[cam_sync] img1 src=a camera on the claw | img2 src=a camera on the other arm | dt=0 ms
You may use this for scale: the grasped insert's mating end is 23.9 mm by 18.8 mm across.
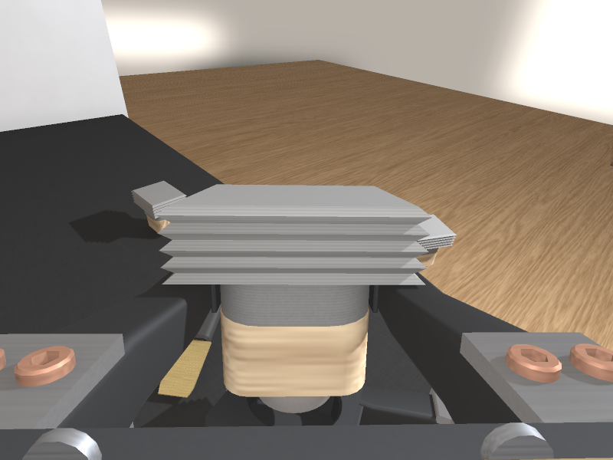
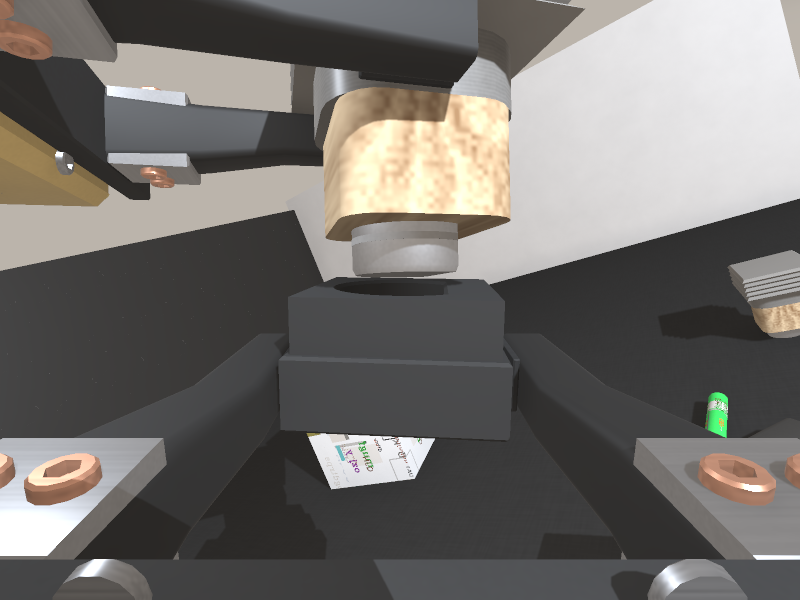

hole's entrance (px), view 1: [294, 395]
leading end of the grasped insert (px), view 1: [294, 384]
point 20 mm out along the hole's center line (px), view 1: [305, 335]
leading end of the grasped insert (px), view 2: [410, 274]
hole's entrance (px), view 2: [403, 286]
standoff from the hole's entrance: 0.0024 m
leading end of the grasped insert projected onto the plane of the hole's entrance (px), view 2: [410, 286]
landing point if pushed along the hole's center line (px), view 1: [293, 391]
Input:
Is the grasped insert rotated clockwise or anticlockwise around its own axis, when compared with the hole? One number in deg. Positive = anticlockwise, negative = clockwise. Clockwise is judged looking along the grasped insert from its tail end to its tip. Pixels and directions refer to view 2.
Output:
20.2
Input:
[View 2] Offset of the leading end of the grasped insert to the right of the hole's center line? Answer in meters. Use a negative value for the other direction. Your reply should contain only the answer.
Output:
0.0015
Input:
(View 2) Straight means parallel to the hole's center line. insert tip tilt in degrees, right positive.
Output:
1.8
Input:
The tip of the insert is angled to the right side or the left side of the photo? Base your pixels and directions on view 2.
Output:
It is angled to the right side.
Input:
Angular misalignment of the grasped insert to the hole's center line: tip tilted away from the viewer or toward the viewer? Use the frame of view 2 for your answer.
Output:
toward
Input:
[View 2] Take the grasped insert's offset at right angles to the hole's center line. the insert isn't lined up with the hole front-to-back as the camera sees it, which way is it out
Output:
back, away from the camera
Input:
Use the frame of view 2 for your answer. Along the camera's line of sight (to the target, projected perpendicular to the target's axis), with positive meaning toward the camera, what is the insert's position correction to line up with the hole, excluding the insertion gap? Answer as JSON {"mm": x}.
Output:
{"mm": 0.8}
